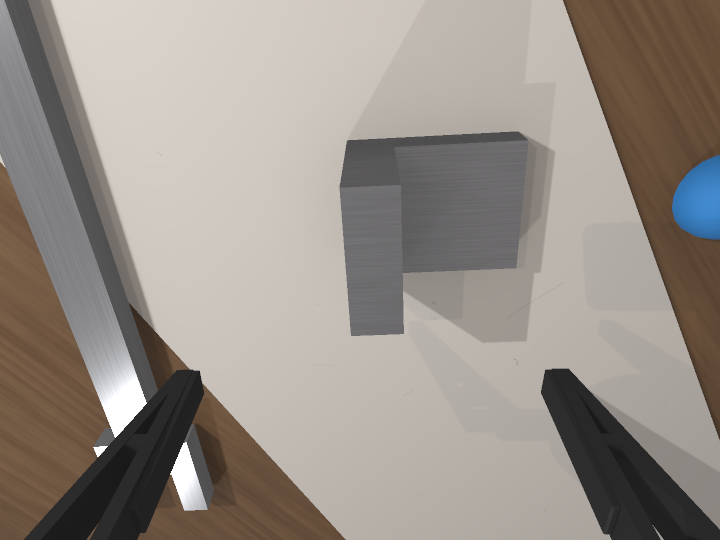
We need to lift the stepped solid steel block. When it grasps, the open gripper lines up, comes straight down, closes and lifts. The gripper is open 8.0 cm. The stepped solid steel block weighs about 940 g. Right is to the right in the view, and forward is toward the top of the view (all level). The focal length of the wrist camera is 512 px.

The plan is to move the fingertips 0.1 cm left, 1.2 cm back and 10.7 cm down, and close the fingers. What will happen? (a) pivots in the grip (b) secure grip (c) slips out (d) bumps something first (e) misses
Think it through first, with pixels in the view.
Open fingertips: (275, 241) and (461, 239)
Their height above the table: 1.9 cm
Way in: clear.
The fingers overlap it by 4.5 cm from their tips.
Width at the pads: 1.9 cm
Once gripped, the pads press on it head-on.
Weight: about 940 g
Center of mass: (408, 219), 1.9 cm horizontally from the middle of where it's gripped
The pads can hold that.
Answer: b

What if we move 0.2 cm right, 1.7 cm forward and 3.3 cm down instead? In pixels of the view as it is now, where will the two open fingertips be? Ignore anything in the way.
(234, 255) and (524, 253)

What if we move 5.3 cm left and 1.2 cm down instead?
(12, 350) and (321, 348)

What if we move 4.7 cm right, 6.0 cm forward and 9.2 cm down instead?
(392, 68) and (629, 64)

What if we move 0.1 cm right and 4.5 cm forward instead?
(173, 201) and (583, 197)
